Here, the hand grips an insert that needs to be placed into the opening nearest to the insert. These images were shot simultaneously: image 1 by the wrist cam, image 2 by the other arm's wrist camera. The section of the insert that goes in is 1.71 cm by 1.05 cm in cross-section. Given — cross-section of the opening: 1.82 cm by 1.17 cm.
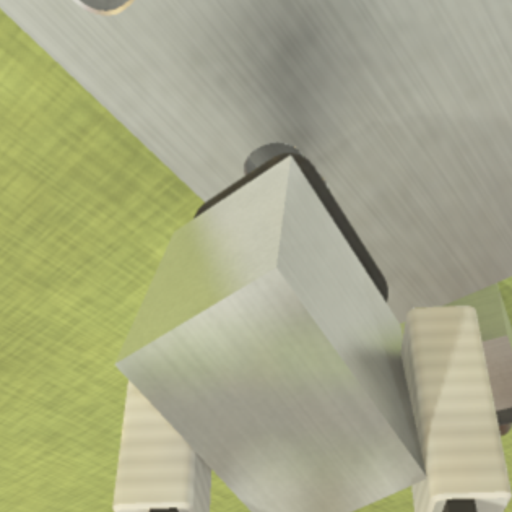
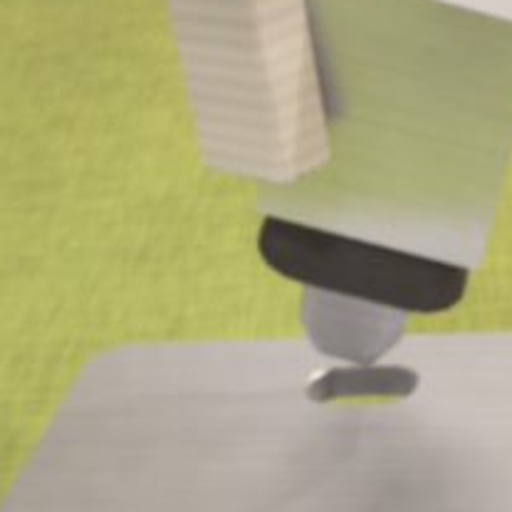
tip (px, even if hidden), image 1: (297, 212)
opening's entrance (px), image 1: (287, 182)
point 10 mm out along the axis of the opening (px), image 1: (287, 217)
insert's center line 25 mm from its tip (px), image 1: (292, 268)
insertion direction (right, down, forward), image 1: [0.00, -0.83, 0.56]
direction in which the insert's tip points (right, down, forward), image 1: [0.03, -0.57, 0.82]
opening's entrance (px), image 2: (361, 384)
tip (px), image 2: (345, 345)
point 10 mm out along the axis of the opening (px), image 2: (354, 331)
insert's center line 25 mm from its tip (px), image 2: (373, 222)
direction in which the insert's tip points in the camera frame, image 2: [-0.21, 0.67, 0.71]
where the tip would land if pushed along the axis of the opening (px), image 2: (351, 388)
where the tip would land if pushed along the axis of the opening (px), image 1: (297, 184)
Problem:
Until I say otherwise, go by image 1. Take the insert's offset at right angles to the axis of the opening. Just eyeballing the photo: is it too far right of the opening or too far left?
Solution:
It's too far right.
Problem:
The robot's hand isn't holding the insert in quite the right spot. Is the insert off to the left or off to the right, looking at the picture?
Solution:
It's off to the right.
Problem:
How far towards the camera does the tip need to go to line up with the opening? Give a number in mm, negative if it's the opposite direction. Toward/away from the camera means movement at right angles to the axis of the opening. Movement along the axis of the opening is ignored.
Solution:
0.5
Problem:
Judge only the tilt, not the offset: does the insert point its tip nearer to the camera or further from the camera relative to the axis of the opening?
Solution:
further
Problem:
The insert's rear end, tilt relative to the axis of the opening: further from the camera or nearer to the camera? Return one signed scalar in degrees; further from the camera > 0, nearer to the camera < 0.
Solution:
-21
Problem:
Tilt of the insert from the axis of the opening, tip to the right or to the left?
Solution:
right
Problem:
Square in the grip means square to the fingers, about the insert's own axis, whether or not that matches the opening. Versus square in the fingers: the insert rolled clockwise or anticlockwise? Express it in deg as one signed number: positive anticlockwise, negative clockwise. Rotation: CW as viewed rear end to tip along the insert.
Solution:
31
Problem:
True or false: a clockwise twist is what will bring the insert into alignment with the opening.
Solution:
False
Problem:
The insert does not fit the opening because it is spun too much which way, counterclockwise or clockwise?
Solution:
clockwise
